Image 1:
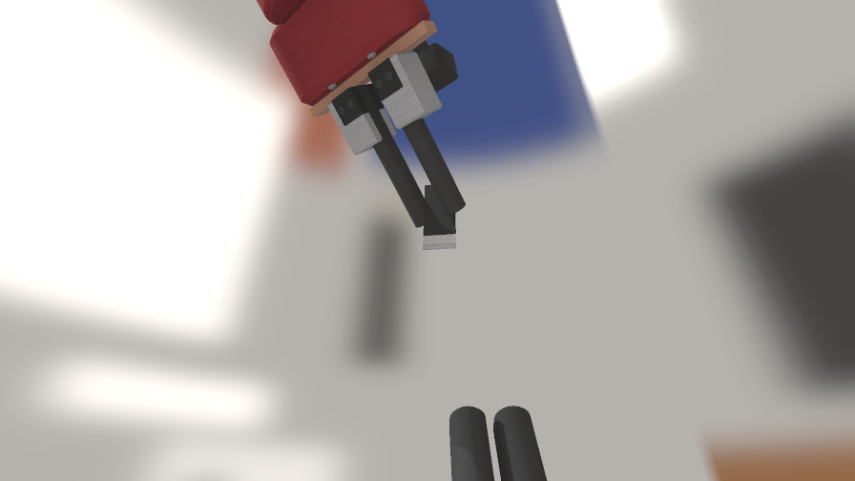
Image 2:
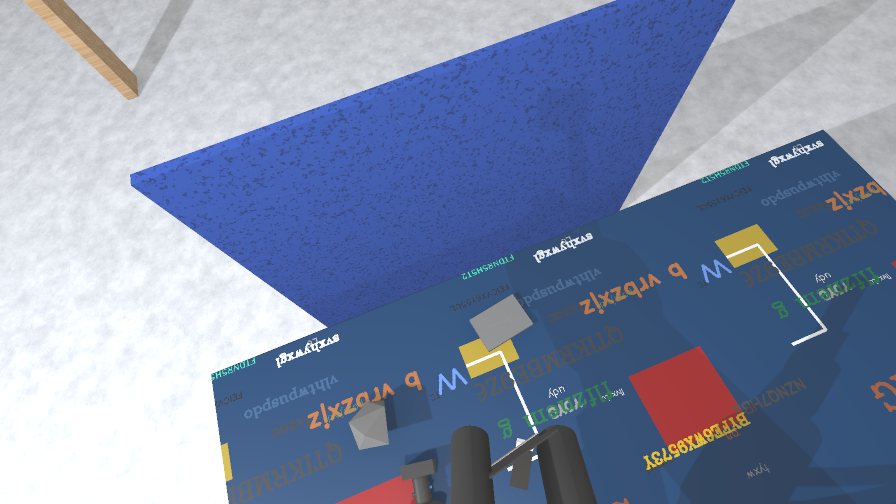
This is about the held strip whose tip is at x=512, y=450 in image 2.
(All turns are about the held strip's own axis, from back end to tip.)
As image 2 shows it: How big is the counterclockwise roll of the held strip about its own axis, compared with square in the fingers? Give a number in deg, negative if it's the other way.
31.5
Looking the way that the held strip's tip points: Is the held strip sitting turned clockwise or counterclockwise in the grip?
counterclockwise
